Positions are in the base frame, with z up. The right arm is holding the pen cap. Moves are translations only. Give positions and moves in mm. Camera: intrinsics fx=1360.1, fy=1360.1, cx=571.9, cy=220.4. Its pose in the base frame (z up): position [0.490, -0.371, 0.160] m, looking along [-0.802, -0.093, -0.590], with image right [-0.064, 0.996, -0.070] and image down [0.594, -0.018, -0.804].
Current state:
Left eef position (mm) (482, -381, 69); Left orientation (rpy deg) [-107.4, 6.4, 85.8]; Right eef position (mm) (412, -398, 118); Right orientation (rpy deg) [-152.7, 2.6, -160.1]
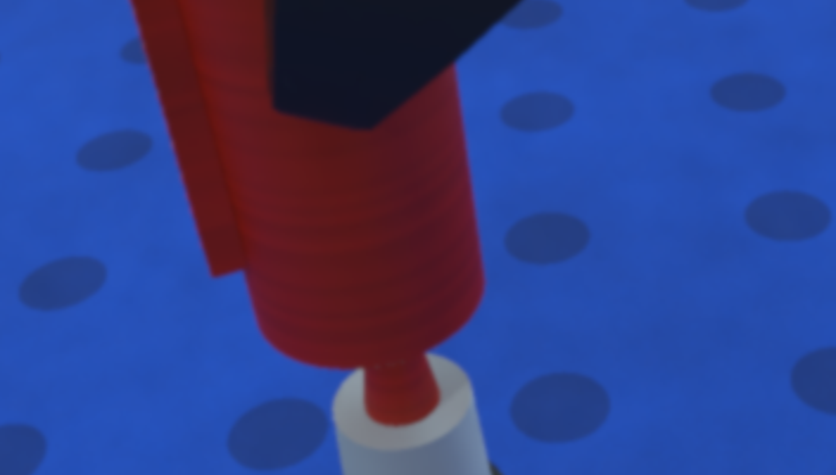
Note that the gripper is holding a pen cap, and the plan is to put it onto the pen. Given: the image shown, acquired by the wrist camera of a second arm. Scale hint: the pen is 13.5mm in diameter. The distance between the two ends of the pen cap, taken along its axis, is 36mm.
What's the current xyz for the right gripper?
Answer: (412, -398, 118)
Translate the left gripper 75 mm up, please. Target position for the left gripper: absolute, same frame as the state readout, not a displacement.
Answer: (482, -381, 144)
